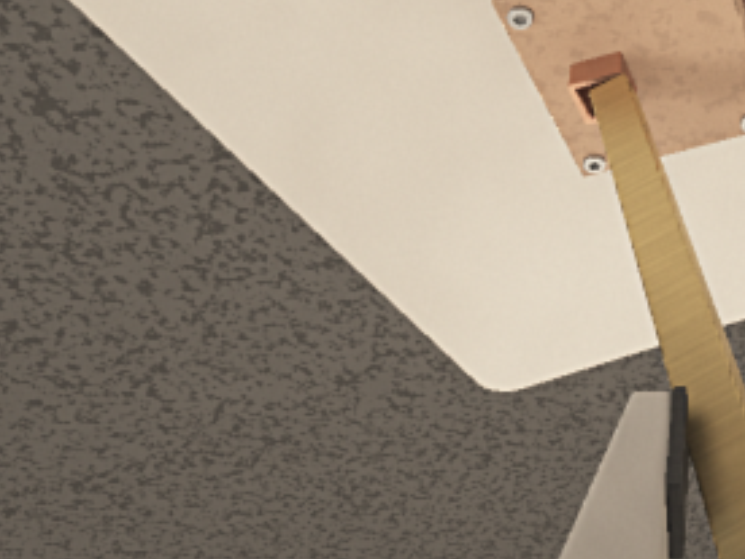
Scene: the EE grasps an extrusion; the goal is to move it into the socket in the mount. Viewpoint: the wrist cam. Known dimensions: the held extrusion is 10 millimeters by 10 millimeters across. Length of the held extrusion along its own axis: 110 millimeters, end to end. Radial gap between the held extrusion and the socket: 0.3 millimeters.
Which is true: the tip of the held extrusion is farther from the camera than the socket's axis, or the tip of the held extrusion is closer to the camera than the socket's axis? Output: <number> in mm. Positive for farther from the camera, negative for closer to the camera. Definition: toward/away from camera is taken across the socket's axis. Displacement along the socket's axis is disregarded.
-2
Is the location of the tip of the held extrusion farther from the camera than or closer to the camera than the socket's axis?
Closer
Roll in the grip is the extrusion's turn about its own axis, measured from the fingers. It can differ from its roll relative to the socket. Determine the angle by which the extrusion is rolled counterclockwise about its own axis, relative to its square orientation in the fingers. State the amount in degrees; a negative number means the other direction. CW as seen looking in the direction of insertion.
19.2
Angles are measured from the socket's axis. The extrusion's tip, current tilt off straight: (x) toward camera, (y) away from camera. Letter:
y
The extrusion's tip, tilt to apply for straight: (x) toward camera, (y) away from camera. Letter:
x
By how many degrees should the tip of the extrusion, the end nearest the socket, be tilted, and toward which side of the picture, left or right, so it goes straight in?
11.7° to the right
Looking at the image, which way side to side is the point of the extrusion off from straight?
Left
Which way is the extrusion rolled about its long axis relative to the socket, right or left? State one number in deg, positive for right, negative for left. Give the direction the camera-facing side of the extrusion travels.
-4.5
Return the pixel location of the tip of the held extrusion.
(614, 95)
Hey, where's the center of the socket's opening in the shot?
(603, 99)
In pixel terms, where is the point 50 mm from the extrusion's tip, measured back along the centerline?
(662, 245)
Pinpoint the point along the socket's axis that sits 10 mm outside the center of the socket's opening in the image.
(601, 126)
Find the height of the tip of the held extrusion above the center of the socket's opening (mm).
1 mm
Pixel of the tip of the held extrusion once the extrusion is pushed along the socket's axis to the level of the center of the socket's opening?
(614, 92)
